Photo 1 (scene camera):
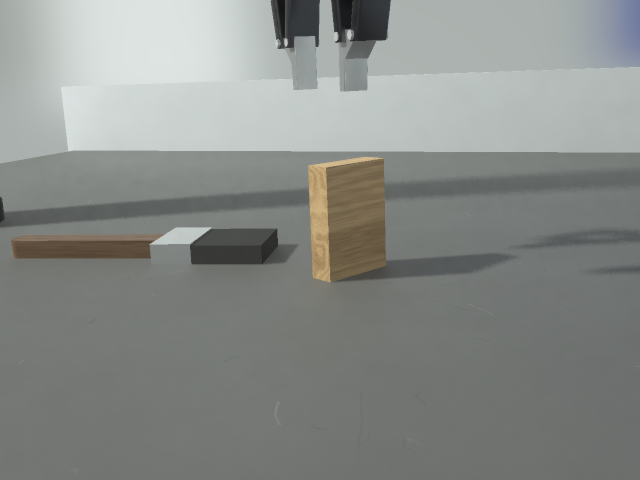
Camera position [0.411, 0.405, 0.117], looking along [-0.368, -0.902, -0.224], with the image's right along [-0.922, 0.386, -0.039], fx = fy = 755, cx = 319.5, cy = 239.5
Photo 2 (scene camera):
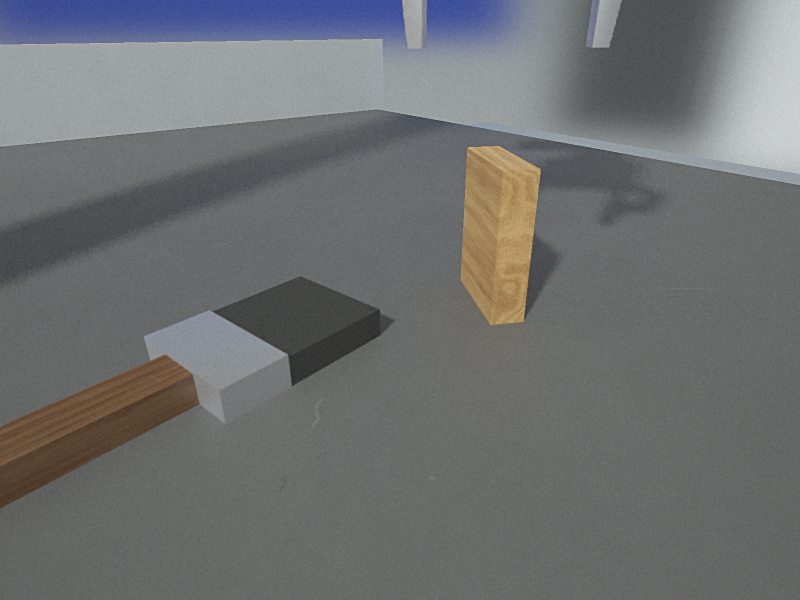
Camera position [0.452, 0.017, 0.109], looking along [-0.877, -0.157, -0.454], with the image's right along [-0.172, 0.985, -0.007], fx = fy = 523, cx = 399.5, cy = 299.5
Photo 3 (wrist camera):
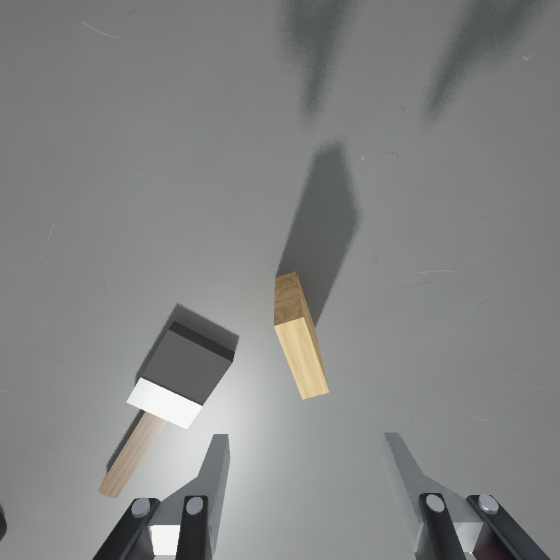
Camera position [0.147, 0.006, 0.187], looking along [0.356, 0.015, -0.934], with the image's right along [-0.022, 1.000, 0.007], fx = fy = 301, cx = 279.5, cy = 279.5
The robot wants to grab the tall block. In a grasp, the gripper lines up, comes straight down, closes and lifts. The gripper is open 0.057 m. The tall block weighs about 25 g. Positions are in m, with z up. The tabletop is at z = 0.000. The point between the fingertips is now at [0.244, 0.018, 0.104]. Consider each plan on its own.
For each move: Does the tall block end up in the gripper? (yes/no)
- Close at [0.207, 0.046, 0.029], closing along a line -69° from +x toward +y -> no
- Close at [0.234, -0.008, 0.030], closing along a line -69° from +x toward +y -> no
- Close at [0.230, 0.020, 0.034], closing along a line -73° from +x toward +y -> yes
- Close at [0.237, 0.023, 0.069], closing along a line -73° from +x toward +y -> no
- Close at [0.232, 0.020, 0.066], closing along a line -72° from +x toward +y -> no
